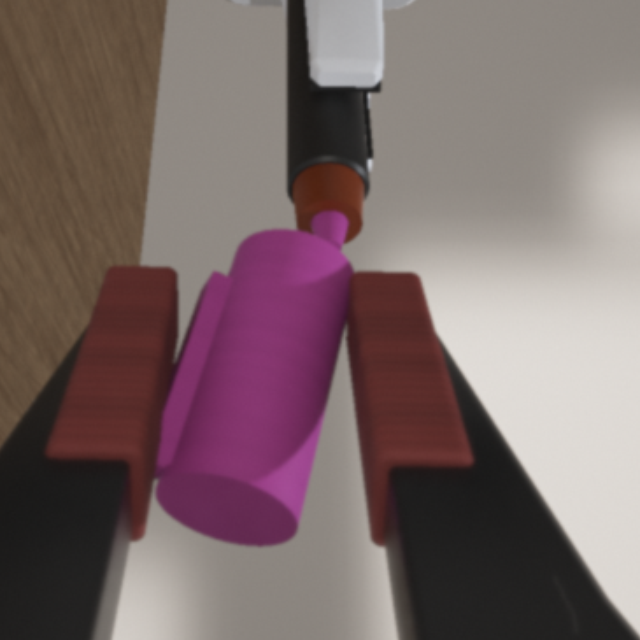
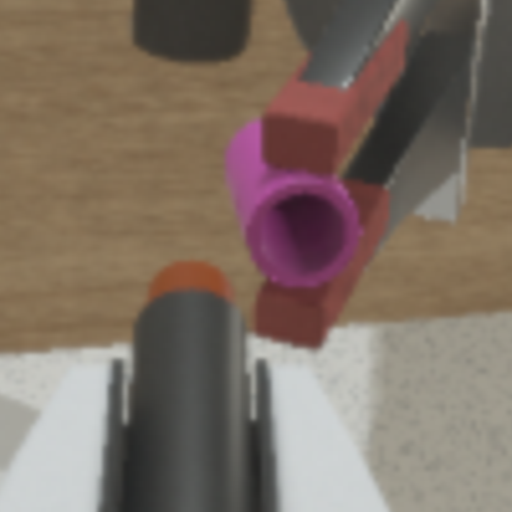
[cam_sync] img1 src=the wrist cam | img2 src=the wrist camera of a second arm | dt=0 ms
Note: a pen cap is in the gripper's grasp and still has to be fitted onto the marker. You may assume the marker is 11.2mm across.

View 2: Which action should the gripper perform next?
Swing the pen cap's tail end 5 deg to the right and 12 deg nearer to the camera, pivoting on its leading end. Shift the pen cap 14.7 mm to the left and 7.1 mm nearer to the camera. Then slide it straight on.
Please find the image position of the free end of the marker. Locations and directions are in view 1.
(330,248)
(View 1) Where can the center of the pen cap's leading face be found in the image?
(295,268)
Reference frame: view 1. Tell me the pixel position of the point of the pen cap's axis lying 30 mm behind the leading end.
(234,482)
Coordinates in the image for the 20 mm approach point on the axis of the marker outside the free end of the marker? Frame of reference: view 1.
(334,355)
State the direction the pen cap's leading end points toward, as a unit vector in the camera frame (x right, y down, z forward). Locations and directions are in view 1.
[0.23, -0.73, 0.64]
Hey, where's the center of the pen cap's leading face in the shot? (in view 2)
(303,234)
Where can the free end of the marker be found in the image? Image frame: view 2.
(190,272)
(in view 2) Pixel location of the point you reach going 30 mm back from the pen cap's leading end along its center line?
(275,171)
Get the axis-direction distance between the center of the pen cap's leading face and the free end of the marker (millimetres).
18.3 mm
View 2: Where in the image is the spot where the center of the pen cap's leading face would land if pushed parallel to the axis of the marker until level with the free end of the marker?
(312,312)
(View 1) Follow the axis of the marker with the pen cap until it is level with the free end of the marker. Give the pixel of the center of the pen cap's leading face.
(294,170)
